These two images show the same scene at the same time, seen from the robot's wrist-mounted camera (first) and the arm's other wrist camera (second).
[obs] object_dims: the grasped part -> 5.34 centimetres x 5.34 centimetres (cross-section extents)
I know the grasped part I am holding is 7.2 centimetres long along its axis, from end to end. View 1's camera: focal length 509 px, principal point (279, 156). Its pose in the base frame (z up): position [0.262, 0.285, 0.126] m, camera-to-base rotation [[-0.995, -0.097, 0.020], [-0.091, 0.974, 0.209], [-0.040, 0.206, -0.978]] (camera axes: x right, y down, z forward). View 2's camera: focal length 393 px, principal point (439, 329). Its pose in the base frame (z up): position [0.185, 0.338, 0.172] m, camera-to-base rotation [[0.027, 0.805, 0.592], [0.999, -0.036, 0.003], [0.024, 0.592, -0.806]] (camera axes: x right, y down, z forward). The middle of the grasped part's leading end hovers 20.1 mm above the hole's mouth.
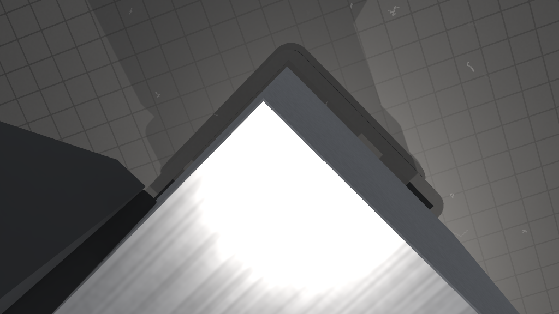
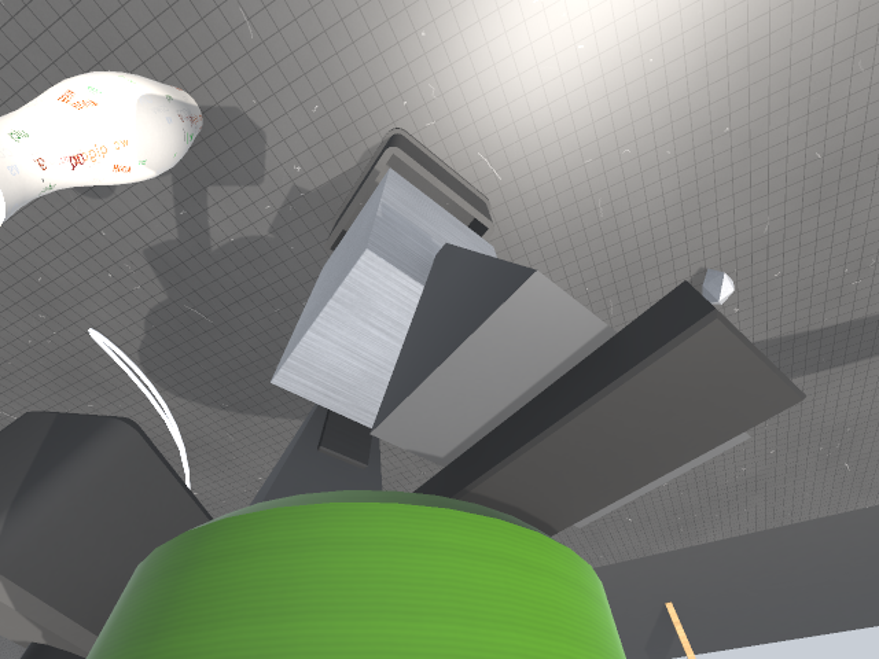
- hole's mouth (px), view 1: (289, 205)
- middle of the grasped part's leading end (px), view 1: (287, 231)
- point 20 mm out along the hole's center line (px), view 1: (287, 230)
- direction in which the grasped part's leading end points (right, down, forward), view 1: [0.04, -0.21, 0.98]
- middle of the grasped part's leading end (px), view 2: (407, 257)
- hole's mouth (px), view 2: (408, 238)
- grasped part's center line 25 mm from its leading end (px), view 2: (404, 286)
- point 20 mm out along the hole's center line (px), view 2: (406, 257)
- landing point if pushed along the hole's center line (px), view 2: (408, 238)
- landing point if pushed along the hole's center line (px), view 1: (289, 205)
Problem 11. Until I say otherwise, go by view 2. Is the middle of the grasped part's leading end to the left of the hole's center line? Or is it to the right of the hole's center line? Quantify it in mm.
0.2 mm right
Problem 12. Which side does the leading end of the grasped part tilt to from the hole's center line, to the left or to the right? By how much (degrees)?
0 deg
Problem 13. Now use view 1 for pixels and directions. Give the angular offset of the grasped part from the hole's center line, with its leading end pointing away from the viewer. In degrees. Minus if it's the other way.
0
